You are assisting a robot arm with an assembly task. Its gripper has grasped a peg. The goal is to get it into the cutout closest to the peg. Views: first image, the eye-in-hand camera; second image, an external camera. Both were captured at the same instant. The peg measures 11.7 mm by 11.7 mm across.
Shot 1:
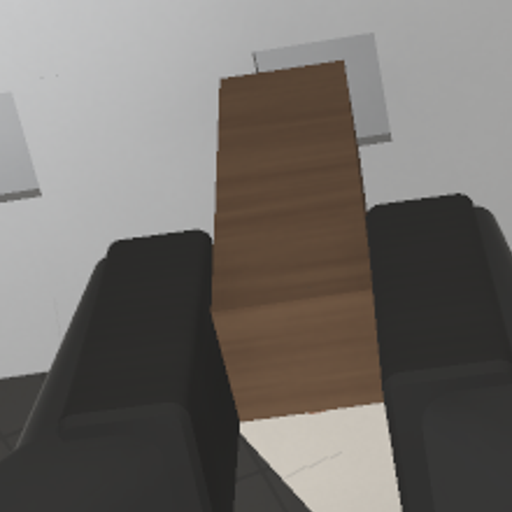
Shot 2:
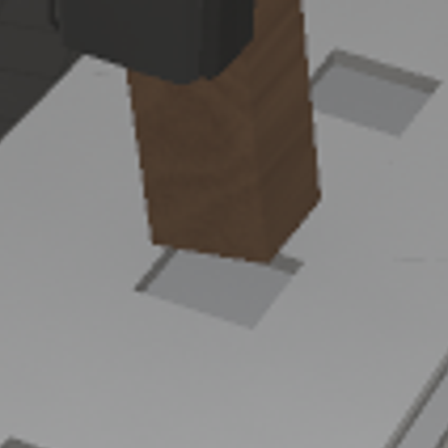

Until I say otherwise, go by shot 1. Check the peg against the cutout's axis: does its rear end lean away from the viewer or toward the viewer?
Away

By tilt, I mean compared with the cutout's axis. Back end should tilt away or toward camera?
toward

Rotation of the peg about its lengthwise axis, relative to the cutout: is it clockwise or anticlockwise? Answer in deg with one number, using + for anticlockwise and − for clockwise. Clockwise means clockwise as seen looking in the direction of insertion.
-1

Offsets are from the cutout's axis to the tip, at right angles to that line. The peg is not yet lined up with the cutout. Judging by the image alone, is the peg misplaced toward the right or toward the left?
Toward the left

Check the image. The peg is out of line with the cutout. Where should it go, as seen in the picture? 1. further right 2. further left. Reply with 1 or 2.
1

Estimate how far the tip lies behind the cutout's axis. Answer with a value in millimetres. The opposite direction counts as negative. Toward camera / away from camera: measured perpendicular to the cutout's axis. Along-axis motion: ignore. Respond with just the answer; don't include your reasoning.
0.4

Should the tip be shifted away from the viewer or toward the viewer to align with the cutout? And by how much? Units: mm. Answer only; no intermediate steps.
Toward, 0.4 mm

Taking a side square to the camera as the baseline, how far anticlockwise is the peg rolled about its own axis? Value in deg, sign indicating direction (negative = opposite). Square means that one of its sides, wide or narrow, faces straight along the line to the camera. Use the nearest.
7

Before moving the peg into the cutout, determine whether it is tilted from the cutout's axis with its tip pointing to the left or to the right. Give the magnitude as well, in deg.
Left, 2°

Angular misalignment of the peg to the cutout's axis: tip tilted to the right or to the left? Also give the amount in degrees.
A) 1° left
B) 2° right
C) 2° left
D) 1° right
C
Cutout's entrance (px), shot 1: [323, 97]
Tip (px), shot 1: [291, 119]
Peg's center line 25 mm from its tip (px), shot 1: [302, 312]
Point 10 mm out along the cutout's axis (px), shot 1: [325, 145]
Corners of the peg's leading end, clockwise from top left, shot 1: [219, 78], [344, 59], [360, 158], [242, 176]
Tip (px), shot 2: [237, 221]
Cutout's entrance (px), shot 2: [219, 275]
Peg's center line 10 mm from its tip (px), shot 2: [225, 122]
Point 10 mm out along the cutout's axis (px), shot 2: [225, 182]
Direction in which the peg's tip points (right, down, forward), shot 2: [0.05, 0.71, 0.70]
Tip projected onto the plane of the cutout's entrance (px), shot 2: [234, 258]
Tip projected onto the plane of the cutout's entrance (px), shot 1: [292, 101]
